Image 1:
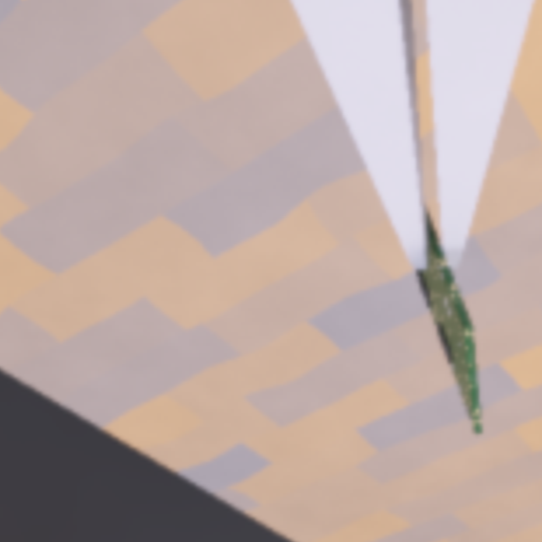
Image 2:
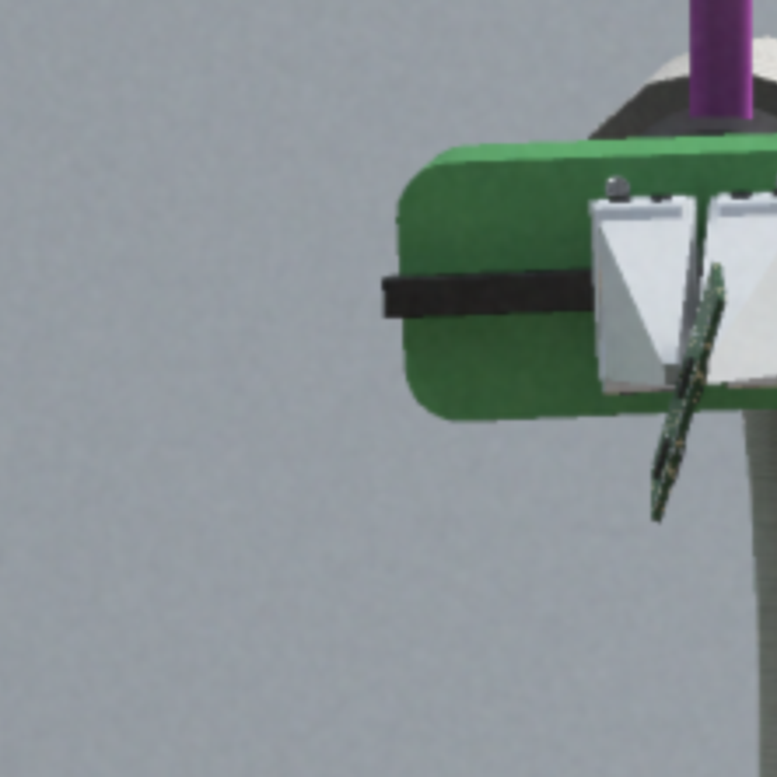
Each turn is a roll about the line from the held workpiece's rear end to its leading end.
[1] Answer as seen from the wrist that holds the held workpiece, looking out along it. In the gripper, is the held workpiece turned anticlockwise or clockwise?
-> anticlockwise
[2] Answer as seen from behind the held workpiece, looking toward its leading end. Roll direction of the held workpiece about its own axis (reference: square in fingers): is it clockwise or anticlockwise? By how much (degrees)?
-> anticlockwise, 19 deg
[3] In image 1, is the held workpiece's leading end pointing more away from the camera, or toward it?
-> away
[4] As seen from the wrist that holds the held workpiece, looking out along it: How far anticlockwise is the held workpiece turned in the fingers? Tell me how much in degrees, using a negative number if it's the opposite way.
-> 19
